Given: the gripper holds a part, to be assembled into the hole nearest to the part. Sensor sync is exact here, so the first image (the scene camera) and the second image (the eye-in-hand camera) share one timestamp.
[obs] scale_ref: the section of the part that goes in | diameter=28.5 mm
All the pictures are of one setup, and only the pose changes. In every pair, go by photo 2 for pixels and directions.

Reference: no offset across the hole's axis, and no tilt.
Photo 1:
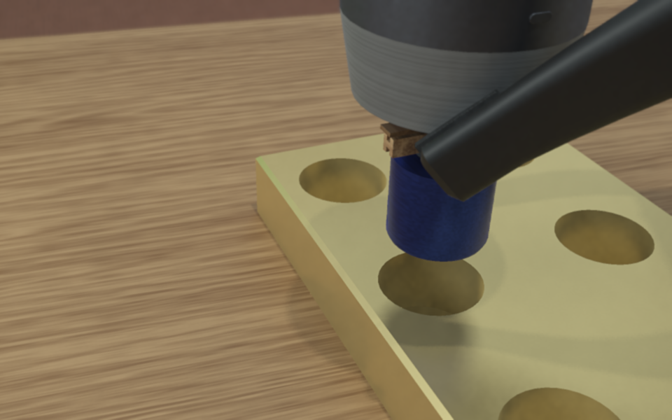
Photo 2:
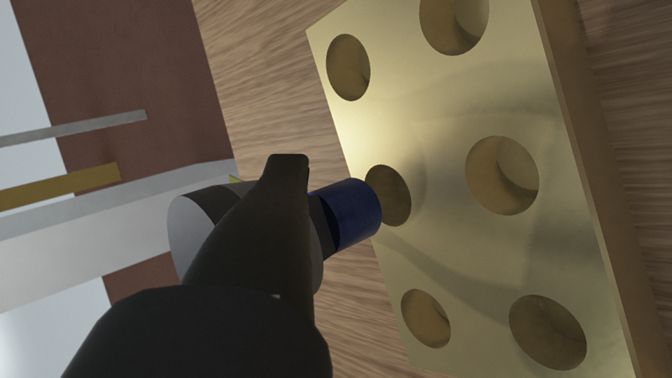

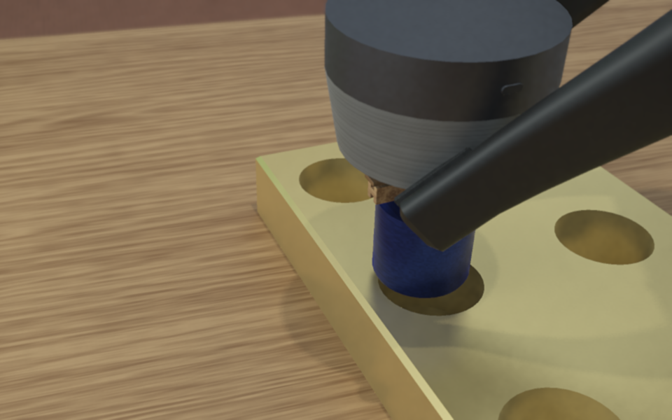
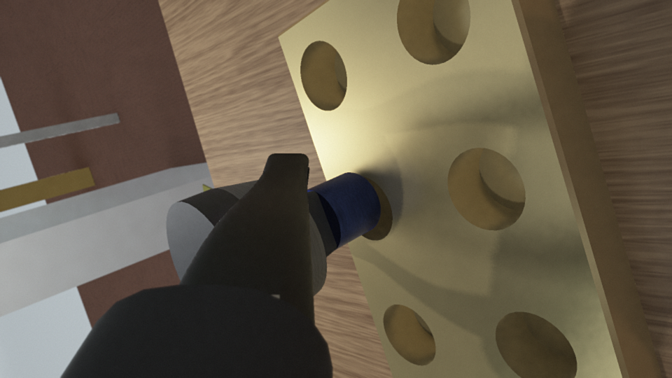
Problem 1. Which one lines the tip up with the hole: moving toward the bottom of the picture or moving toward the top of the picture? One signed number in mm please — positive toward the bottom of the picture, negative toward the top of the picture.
+4.8
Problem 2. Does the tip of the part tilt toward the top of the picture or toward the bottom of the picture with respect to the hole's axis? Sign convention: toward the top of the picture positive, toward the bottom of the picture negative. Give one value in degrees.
+2
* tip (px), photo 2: (358, 200)

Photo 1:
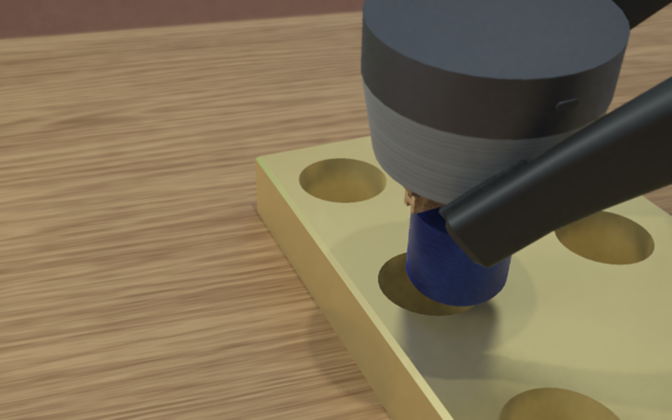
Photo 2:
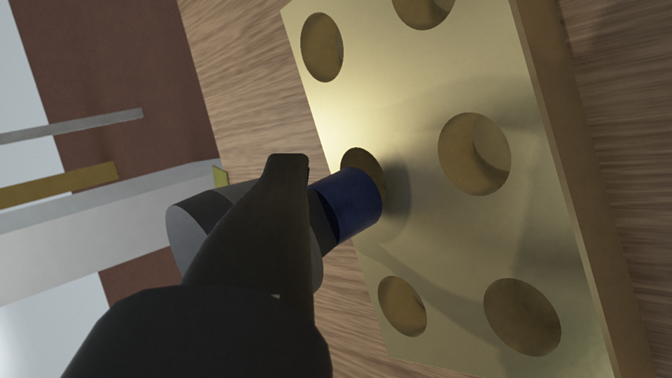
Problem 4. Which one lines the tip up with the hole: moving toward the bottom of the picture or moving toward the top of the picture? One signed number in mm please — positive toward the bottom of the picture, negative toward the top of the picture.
-6.4
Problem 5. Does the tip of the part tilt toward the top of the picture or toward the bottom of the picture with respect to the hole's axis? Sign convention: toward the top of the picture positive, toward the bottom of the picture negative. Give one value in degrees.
+5
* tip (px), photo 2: (360, 195)

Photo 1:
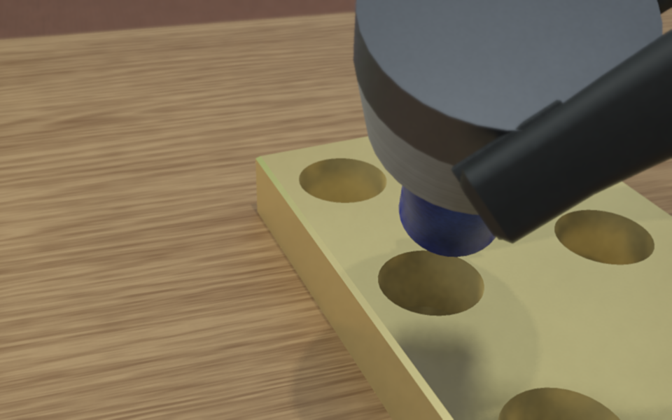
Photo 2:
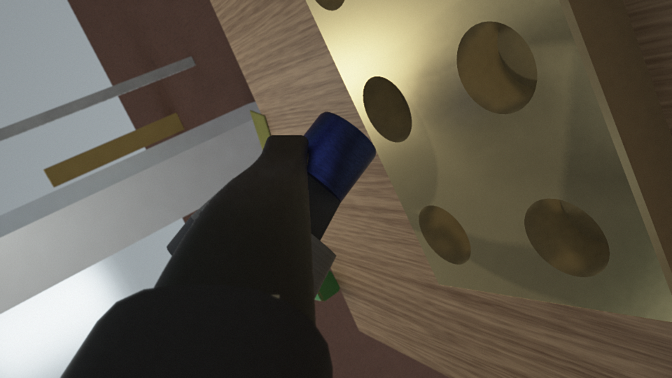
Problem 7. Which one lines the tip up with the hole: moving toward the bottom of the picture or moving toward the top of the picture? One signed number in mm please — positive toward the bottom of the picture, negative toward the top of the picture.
-1.3
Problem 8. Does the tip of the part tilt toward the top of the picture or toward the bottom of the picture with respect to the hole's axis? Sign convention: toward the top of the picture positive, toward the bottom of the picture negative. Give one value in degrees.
+23
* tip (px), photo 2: (349, 133)

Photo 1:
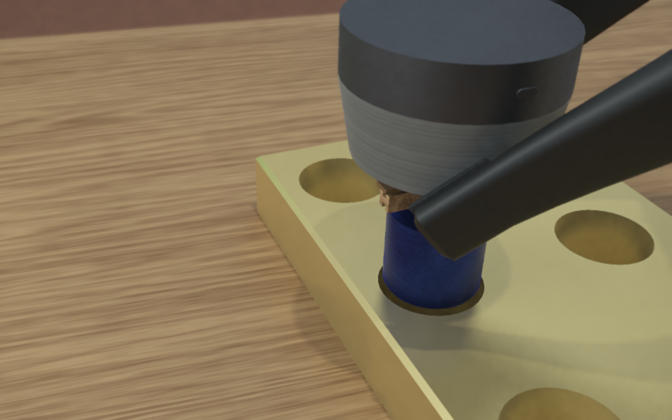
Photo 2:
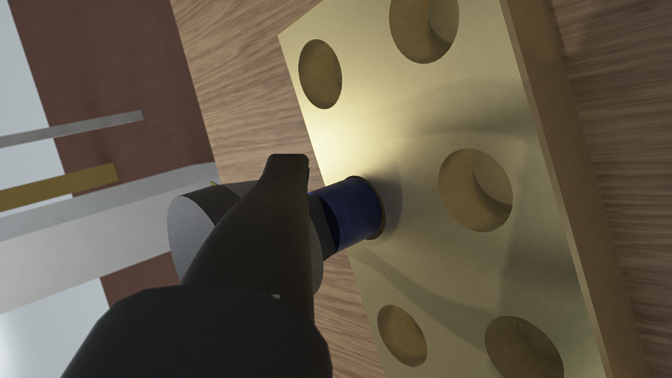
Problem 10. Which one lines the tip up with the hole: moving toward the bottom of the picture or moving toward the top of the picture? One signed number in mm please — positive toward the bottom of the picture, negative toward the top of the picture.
+0.6
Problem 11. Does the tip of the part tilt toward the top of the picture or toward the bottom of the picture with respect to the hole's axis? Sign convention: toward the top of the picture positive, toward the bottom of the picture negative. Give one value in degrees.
0
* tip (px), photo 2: (360, 206)
